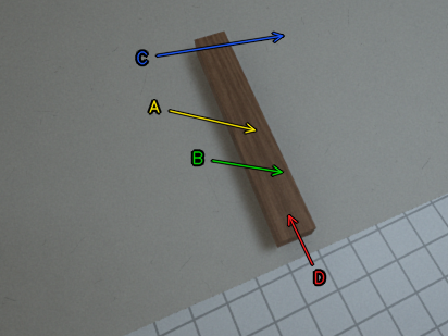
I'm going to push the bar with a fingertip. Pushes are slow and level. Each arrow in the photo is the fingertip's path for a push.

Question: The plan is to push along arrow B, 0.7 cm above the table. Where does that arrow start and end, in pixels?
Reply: From (212, 160) to (281, 172)

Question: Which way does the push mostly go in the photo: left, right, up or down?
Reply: right

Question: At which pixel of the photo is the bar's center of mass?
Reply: (248, 129)

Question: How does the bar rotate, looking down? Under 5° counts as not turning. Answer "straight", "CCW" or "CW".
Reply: CCW
